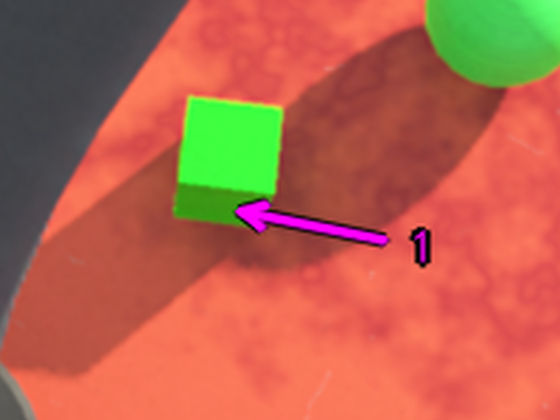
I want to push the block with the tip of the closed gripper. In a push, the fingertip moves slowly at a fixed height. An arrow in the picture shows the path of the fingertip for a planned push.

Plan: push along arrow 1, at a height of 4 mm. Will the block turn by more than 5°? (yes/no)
yes
